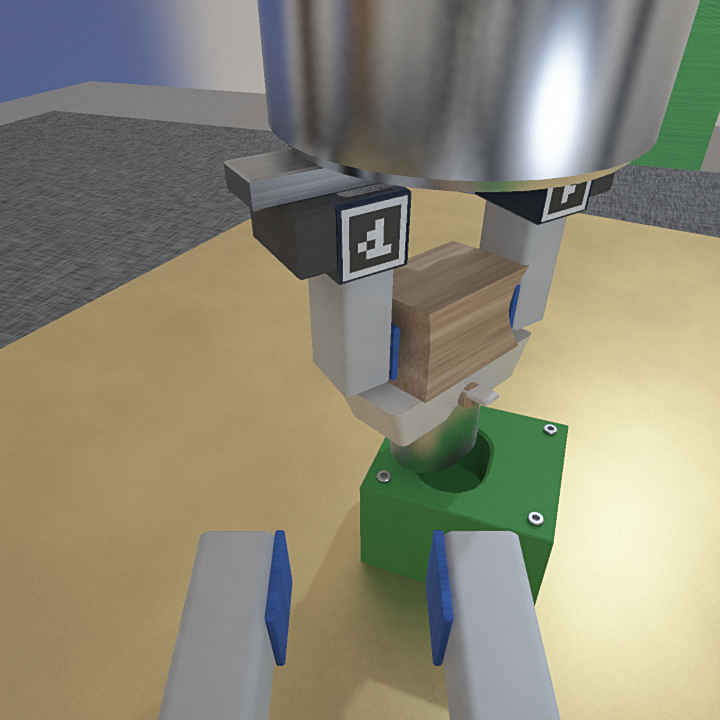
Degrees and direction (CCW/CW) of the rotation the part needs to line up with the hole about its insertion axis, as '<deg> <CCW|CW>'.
26.4 CCW

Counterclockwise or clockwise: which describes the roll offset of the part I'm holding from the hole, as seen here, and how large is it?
Clockwise, 26.4°.

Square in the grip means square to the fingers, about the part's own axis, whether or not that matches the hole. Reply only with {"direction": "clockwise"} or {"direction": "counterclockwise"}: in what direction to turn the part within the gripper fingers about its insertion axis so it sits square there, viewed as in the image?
{"direction": "clockwise"}

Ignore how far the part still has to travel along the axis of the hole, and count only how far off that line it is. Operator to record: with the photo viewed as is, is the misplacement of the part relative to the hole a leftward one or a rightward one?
Leftward

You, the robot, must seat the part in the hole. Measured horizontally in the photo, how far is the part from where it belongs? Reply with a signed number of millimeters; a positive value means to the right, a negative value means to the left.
-6.5 mm

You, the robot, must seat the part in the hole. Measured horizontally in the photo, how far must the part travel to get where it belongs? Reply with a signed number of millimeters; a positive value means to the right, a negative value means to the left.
+6.5 mm

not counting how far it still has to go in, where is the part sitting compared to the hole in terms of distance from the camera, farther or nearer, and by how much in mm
farther, 0.8 mm

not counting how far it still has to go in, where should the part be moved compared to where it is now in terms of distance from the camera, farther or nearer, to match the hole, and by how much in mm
nearer, 0.8 mm

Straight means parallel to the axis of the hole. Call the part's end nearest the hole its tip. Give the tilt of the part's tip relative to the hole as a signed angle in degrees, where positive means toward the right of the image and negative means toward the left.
+1.7°

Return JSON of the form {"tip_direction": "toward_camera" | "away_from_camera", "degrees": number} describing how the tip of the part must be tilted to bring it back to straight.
{"tip_direction": "away_from_camera", "degrees": 3.3}
